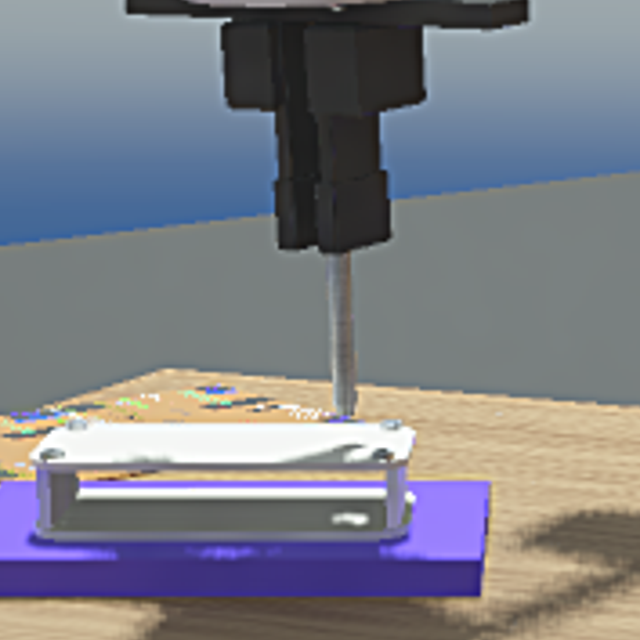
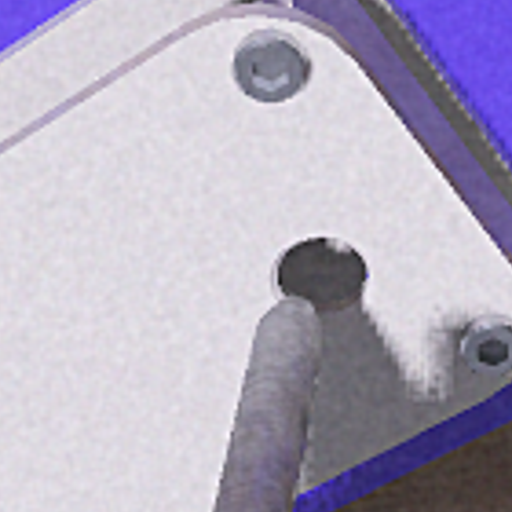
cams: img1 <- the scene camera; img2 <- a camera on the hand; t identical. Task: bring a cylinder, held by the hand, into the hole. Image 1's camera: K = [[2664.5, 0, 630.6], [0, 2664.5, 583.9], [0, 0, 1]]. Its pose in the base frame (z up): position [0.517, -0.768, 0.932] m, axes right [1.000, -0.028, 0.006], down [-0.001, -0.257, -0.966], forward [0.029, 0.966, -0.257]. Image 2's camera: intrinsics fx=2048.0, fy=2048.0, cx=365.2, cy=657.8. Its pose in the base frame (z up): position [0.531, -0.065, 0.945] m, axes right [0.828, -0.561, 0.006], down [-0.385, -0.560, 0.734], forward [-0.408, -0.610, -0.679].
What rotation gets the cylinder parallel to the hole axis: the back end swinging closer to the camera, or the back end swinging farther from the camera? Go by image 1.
closer

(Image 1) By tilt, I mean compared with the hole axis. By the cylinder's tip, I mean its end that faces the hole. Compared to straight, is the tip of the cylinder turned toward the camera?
Yes

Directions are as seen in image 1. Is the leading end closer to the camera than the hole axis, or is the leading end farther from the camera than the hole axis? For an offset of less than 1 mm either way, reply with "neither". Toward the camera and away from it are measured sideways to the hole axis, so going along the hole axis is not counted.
farther

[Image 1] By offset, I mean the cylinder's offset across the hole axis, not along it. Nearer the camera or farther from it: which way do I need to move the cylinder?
Nearer the camera.

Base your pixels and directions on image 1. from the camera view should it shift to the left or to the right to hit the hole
to the right

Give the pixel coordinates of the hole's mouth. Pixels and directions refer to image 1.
(350, 445)

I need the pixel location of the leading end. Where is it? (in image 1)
(345, 416)

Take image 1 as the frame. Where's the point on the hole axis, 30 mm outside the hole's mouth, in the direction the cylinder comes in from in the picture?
(347, 319)

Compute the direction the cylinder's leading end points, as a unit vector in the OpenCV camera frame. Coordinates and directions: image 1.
[0.03, 0.99, 0.14]

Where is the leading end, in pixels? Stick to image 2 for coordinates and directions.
(294, 313)

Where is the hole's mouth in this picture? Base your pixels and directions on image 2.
(322, 280)

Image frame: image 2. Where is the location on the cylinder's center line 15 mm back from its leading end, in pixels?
(272, 420)

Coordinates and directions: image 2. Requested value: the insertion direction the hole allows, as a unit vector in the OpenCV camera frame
[-0.01, -0.73, 0.68]

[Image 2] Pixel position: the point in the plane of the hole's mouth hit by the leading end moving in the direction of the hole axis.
(296, 266)

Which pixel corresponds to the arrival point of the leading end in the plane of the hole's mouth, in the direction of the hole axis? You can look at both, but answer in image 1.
(346, 443)
